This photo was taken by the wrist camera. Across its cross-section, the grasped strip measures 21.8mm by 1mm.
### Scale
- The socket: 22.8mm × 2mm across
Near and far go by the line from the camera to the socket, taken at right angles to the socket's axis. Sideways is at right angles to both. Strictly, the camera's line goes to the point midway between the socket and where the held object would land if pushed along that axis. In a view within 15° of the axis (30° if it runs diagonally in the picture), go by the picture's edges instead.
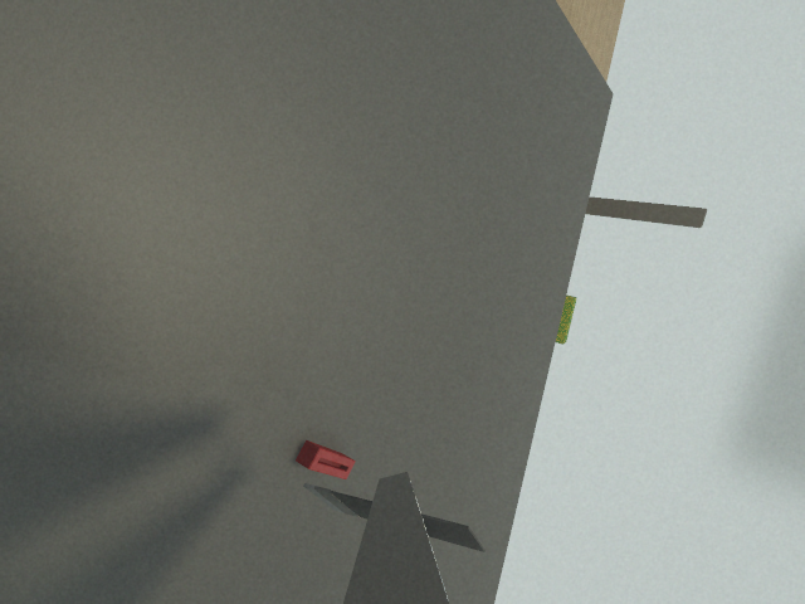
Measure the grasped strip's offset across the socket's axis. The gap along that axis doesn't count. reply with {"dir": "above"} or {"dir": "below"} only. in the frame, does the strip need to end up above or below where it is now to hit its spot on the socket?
{"dir": "above"}
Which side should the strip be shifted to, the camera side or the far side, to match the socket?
The far side, 29.6 mm.
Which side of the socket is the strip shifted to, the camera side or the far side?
The camera side, 29.6 mm.
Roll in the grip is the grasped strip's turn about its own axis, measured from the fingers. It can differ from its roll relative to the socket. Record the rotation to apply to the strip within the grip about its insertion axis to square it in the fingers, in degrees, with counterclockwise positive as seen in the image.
-18°
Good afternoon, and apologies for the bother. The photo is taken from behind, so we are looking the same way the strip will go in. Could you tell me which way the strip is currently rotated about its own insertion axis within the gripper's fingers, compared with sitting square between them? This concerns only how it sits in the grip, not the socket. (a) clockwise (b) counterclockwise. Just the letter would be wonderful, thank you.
b
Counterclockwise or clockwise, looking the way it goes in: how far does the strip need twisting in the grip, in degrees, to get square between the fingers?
clockwise, 18 degrees
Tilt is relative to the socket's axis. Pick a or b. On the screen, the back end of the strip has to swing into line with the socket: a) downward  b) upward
a
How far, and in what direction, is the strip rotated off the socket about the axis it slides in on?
14 degrees clockwise
